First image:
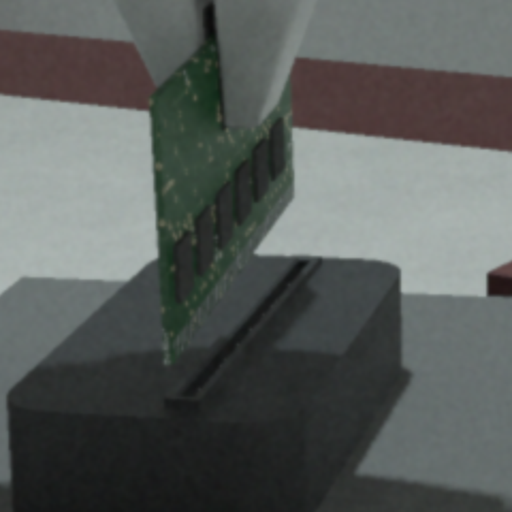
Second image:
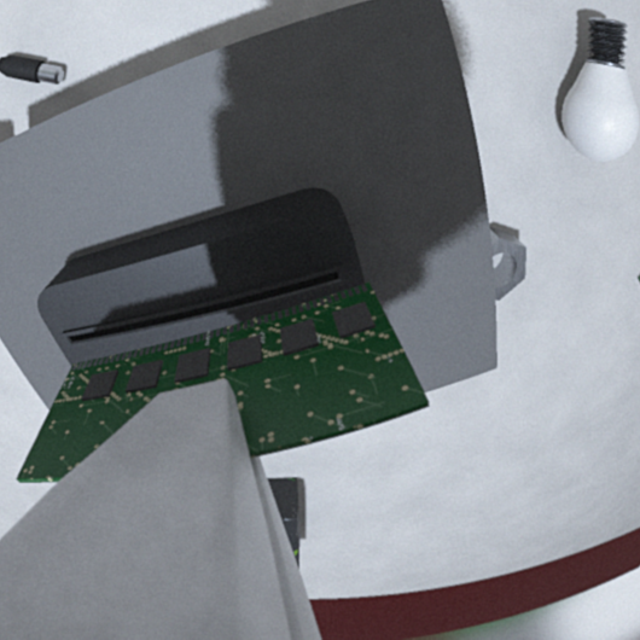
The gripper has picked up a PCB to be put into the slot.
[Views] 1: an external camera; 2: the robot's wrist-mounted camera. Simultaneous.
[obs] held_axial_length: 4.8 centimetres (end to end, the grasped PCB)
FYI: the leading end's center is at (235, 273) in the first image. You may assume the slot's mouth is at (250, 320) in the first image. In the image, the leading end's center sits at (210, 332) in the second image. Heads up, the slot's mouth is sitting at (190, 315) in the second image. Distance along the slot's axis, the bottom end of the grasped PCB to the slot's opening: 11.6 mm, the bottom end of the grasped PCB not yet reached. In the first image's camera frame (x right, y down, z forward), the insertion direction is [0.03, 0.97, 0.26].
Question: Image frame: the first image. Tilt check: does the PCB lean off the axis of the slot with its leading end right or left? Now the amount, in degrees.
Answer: Right, 0.9°
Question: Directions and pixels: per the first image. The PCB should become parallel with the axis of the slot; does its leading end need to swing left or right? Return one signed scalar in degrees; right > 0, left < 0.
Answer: -0.9
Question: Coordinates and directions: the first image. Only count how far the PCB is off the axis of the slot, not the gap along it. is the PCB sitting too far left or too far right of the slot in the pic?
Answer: too far left
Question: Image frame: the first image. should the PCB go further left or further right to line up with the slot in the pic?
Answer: further right
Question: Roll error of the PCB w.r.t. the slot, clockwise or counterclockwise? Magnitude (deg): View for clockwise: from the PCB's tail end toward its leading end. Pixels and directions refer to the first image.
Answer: 0.0°
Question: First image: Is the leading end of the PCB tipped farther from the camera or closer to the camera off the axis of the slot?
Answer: Farther
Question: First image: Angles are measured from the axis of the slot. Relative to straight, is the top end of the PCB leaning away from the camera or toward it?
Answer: It leans 4.4 degrees toward the camera.
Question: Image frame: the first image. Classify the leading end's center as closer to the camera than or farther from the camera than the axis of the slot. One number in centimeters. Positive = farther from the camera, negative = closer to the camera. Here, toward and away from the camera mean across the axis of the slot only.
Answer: -0.80
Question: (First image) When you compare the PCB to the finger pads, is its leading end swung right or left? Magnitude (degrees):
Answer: 0.0°
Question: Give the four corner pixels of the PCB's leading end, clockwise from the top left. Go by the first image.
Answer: (284, 201), (292, 201), (176, 360), (167, 360)
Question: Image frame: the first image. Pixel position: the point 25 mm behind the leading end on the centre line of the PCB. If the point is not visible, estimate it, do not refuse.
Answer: (229, 147)
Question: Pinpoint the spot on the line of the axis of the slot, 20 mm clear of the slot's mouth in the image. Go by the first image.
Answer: (247, 220)
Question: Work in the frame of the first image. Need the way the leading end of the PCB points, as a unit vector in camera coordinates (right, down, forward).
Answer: [0.05, 0.94, 0.33]
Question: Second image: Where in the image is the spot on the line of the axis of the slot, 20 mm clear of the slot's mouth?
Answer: (177, 355)
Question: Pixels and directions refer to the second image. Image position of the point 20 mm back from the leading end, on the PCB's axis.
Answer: (205, 378)
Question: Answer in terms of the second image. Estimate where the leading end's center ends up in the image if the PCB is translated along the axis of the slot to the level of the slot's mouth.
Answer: (215, 310)
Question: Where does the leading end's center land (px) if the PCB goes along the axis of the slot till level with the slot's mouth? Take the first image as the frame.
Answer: (237, 332)
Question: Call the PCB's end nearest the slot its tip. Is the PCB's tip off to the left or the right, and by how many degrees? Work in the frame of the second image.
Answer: The left, 3.6°
